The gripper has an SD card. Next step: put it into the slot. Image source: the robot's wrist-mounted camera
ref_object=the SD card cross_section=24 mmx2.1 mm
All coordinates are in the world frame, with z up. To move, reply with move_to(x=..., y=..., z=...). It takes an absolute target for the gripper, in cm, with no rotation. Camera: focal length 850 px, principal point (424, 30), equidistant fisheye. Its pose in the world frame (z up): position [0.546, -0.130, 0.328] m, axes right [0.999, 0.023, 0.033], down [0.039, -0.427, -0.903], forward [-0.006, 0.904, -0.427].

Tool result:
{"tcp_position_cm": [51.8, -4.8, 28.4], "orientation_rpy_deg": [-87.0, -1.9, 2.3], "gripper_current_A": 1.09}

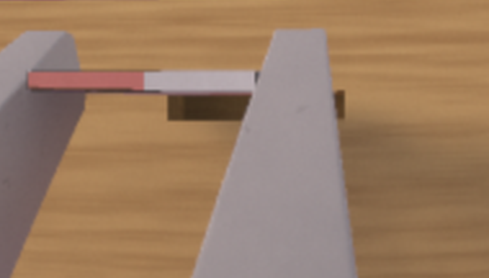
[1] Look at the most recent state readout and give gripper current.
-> 1.09 A
